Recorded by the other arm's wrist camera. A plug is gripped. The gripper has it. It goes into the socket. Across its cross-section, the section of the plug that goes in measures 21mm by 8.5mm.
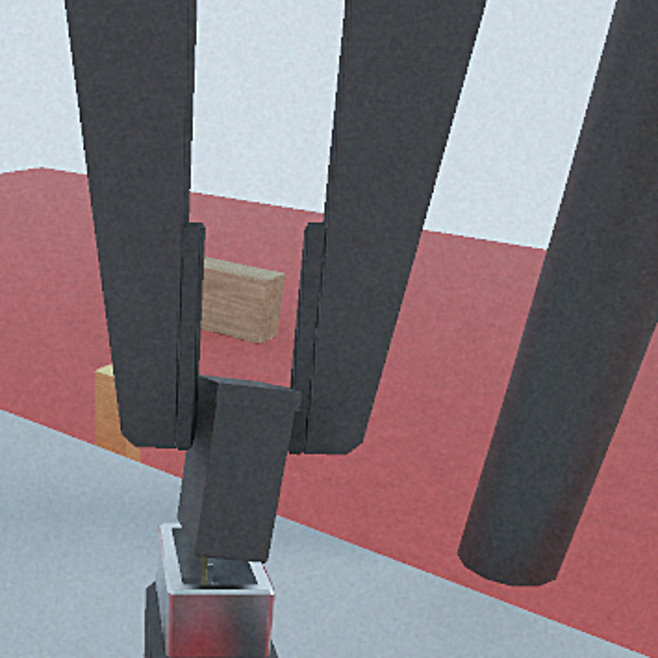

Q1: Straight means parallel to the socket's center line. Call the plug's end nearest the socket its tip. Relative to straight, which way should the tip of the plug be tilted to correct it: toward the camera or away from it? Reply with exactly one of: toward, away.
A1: away
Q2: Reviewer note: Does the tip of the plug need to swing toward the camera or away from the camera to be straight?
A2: The tip needs to swing 7° away from the camera.
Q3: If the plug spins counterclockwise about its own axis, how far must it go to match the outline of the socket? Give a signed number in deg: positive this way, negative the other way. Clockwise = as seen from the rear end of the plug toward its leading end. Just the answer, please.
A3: -1
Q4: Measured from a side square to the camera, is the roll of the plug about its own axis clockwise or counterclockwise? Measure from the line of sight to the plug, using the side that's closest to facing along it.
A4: counterclockwise
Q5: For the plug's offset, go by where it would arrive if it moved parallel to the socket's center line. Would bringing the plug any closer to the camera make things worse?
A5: Yes
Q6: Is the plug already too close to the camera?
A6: Yes
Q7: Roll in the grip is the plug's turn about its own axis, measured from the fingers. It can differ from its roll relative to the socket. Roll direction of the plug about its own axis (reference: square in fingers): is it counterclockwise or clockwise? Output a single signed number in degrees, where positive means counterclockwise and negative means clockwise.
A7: 10
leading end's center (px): (217, 539)
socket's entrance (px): (211, 553)
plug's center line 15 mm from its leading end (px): (237, 417)
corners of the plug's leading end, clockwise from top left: (176, 519), (237, 525), (267, 564), (194, 556)
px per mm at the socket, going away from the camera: 2.7
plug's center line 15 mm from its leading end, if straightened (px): (225, 418)
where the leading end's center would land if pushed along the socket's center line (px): (216, 558)
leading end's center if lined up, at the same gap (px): (212, 534)
